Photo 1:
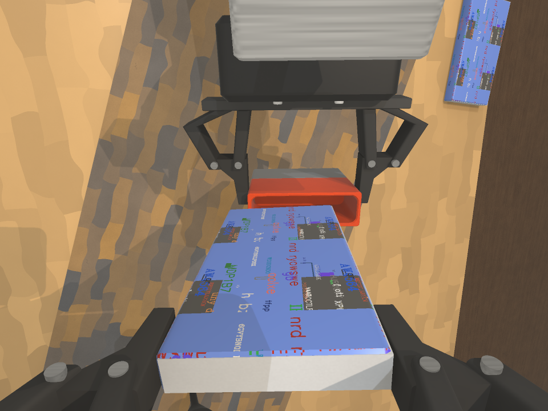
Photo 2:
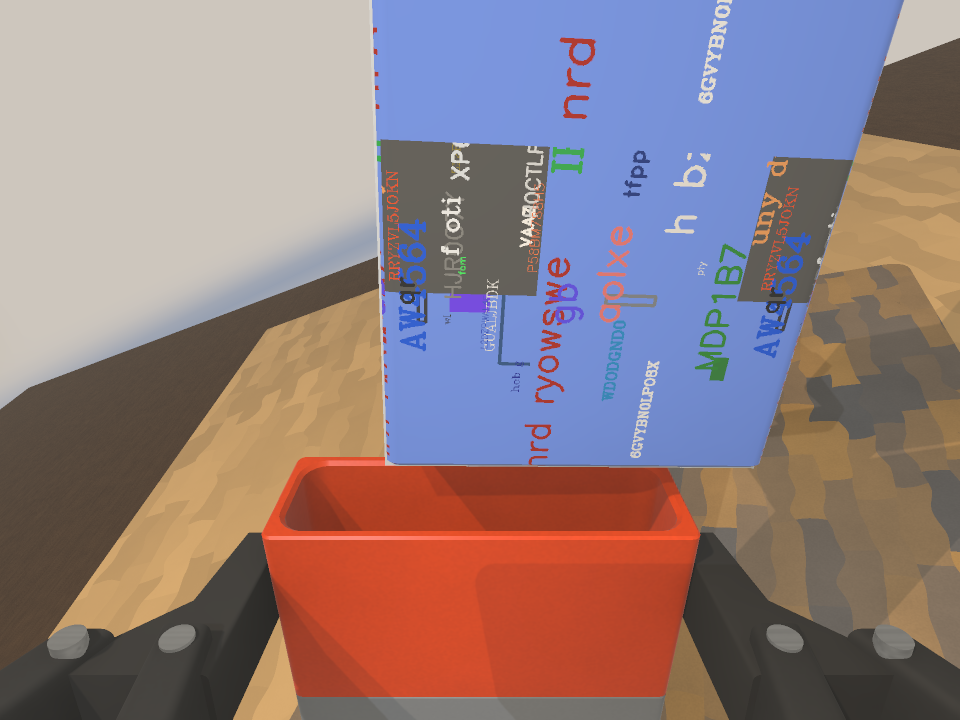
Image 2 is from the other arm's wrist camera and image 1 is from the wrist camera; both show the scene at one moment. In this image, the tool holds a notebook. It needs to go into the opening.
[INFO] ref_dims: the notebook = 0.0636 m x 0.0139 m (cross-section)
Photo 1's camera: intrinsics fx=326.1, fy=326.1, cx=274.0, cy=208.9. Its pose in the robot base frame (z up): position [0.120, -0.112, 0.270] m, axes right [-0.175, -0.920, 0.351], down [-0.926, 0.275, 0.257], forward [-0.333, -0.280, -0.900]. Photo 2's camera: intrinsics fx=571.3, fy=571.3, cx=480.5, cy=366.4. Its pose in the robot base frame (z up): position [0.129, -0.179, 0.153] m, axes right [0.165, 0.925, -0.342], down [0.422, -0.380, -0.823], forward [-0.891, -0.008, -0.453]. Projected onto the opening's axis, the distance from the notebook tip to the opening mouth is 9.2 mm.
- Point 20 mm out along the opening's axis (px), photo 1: (307, 221)
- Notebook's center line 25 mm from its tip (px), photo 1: (279, 233)
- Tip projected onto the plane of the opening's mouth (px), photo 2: (566, 488)
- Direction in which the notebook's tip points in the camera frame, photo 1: [0.03, -0.33, 0.94]
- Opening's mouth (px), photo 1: (304, 210)

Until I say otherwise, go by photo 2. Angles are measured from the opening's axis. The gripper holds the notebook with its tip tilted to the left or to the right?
The tip is tilted to the left.

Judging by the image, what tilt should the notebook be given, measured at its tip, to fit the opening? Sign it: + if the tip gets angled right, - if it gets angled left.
3°
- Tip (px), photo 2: (569, 446)
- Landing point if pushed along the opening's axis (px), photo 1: (280, 212)
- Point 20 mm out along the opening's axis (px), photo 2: (480, 396)
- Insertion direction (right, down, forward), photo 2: [0.00, 0.90, 0.44]

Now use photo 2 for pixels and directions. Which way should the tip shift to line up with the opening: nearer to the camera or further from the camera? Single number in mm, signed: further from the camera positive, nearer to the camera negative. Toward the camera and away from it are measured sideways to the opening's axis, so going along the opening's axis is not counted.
-3

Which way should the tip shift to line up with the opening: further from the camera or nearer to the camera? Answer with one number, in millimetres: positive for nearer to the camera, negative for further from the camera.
3
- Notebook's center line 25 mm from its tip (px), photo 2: (587, 314)

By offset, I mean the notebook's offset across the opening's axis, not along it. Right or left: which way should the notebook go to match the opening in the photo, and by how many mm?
Left, 16 mm

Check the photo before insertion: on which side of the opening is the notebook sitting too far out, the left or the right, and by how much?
The right, 16 mm

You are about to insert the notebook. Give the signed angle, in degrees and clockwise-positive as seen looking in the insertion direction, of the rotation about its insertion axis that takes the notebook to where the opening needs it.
+3°

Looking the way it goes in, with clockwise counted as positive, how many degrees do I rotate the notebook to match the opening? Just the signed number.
+3

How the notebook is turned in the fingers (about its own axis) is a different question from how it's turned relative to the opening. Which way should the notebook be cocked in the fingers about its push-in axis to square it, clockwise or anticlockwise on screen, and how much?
clockwise, 3°

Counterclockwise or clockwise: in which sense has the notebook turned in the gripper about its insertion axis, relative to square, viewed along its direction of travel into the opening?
Counterclockwise
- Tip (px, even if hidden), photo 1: (280, 217)
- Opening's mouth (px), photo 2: (480, 492)
